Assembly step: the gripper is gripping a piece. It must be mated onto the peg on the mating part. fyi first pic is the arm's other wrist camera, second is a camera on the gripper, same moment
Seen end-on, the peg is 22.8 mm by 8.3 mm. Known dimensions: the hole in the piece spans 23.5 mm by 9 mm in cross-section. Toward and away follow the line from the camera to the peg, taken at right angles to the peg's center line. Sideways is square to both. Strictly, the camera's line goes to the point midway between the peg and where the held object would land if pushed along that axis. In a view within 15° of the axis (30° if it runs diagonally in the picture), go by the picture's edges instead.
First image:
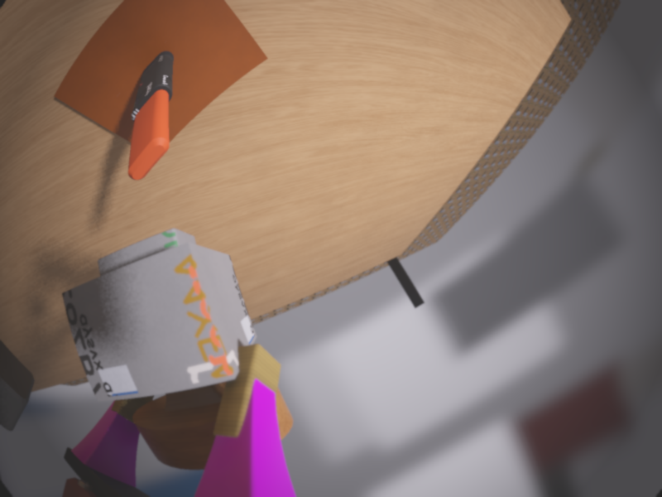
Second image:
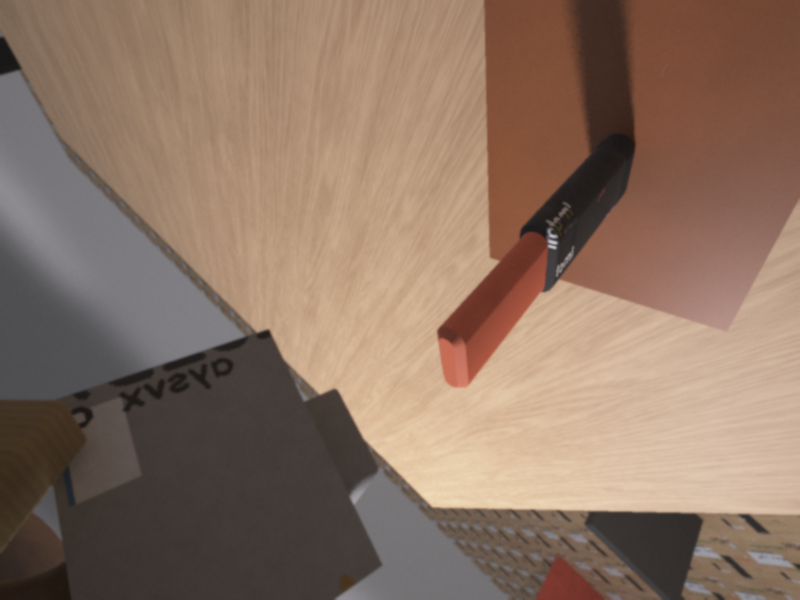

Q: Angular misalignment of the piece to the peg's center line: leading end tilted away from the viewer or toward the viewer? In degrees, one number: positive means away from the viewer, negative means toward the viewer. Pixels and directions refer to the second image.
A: 5

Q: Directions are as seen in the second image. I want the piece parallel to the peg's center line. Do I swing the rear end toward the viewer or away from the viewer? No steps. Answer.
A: away

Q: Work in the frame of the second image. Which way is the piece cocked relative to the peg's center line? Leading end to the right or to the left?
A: right

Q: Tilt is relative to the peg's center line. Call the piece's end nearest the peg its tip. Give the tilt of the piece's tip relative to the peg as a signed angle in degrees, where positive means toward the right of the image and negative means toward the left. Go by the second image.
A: +20°

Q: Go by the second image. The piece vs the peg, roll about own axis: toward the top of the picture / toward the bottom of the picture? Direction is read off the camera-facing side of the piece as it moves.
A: down

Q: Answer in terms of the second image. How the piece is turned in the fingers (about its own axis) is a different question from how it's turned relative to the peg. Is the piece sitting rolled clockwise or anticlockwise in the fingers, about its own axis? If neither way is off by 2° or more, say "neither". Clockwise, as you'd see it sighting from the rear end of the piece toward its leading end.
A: clockwise

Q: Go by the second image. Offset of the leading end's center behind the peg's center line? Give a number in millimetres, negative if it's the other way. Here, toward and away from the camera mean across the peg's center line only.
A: -4.9

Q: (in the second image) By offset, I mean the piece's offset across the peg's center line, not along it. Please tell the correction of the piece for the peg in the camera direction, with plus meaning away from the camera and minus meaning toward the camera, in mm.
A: +4.9 mm

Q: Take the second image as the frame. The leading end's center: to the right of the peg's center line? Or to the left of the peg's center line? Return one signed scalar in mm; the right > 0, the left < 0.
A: -4.6
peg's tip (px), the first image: (147, 162)
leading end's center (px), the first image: (145, 247)
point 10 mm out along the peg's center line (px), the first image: (147, 180)
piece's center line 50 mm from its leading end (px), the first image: (196, 399)
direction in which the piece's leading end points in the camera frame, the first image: [-0.31, -0.95, 0.06]
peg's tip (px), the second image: (448, 364)
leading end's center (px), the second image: (345, 452)
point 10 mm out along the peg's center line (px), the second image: (425, 392)
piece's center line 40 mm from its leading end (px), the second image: (116, 573)
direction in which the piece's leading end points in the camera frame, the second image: [0.83, -0.29, 0.48]
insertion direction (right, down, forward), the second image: [0.63, -0.60, 0.50]
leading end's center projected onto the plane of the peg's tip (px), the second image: (440, 344)
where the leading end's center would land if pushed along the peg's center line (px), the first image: (141, 175)

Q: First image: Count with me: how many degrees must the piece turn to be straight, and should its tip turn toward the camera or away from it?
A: 21 degrees, away from the camera.

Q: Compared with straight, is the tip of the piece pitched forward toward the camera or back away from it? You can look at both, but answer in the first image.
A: The tip is pitched forward toward the camera.
